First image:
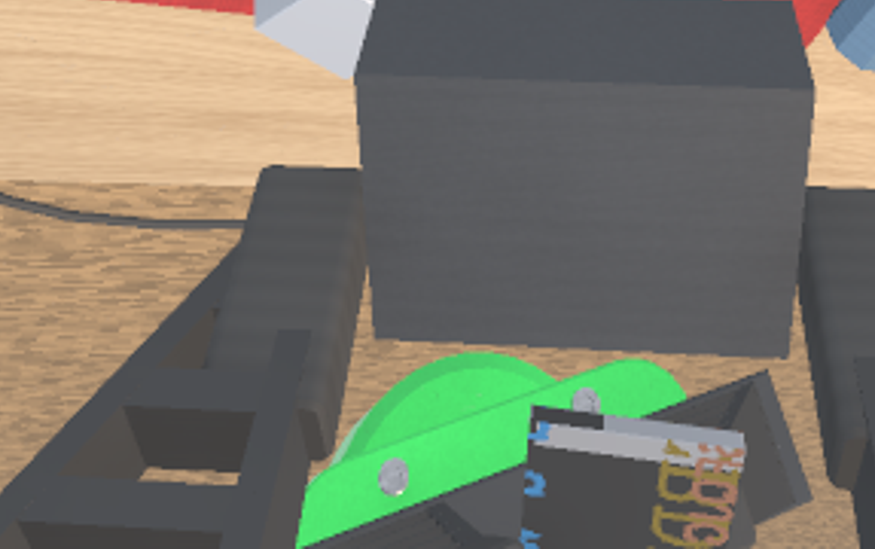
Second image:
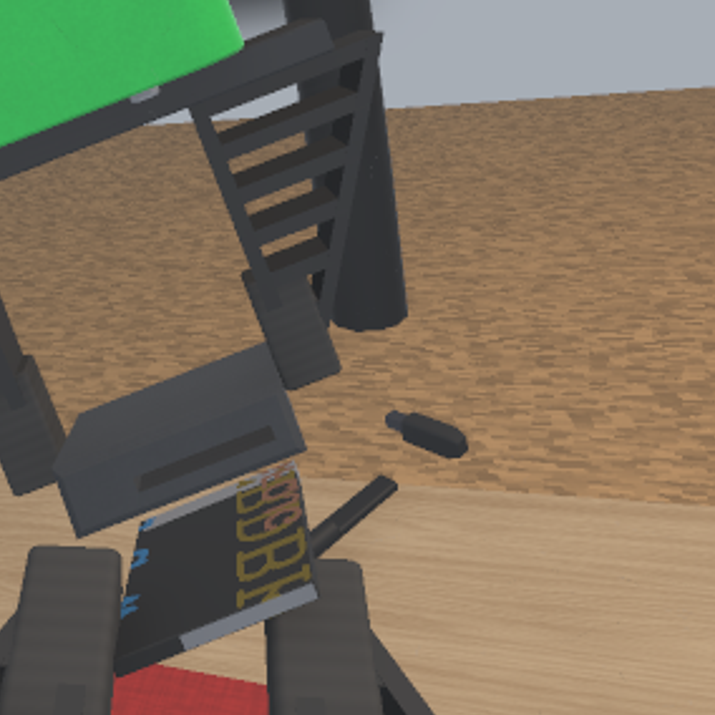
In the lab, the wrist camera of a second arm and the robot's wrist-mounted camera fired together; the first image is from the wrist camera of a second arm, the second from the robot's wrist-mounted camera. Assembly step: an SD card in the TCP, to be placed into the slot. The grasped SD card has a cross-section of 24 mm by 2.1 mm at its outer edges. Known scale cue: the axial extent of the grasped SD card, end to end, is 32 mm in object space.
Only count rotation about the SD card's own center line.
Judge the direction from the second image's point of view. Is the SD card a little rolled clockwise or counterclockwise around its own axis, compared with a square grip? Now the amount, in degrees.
counterclockwise, 25°
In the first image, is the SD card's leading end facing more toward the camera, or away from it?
toward
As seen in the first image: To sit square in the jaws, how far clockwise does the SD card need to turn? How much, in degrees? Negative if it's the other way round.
-25
